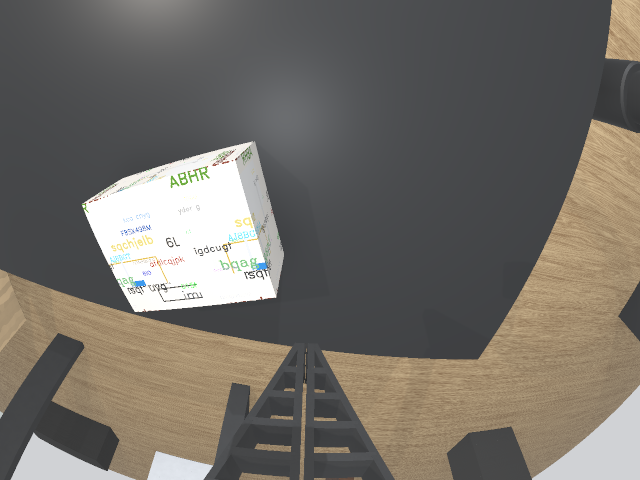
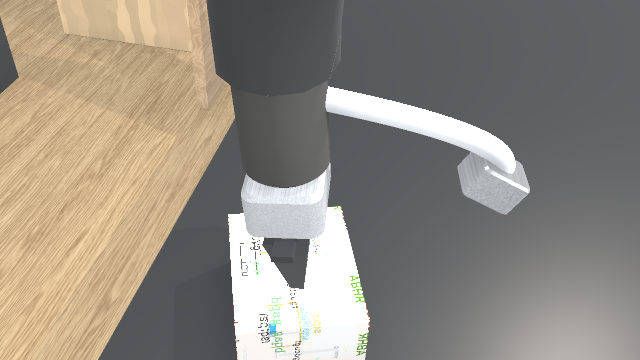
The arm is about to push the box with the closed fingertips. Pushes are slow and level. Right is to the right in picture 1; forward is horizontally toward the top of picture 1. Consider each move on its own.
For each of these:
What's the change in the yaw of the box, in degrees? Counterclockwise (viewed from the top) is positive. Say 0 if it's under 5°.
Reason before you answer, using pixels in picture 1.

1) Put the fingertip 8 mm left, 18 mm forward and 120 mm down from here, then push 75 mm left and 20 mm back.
Center of mass: [186, 231]
Path: [300, 210] to [209, 233]
Looking along the push, its line passes 1 mm left of the center of mass.
That leaves almost no lever to turn it.
Answer: 0

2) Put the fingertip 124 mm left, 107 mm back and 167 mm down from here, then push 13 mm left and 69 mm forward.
Center of mass: [186, 231]
Path: [204, 298] to [181, 244]
Looking along the push, its line passes 27 mm left of the center of mass.
Pushing on the left turns it clockwise.
Answer: -16
